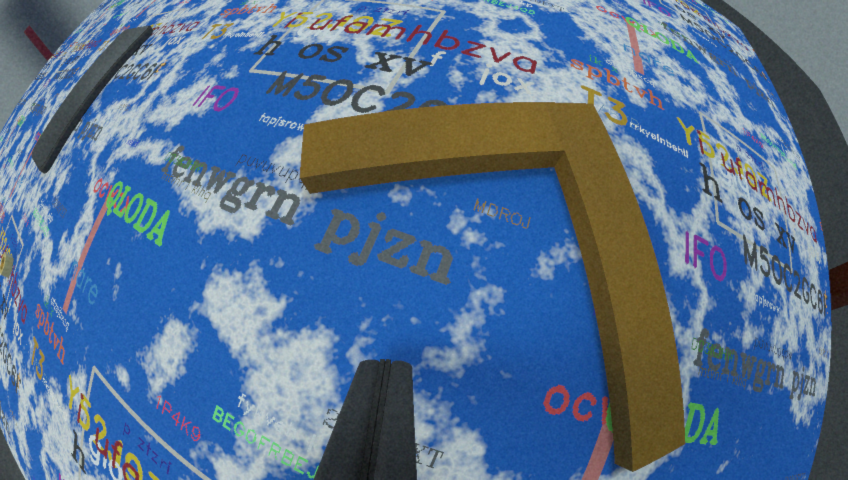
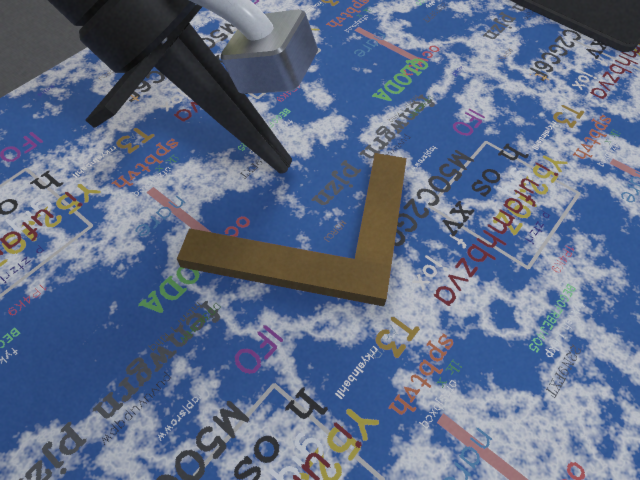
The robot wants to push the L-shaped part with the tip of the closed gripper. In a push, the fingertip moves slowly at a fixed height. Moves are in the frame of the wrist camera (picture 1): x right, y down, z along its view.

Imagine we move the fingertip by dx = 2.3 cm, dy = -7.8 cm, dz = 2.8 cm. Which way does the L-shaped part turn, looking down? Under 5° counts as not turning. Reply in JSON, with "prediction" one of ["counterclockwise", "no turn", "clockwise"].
{"prediction": "clockwise"}
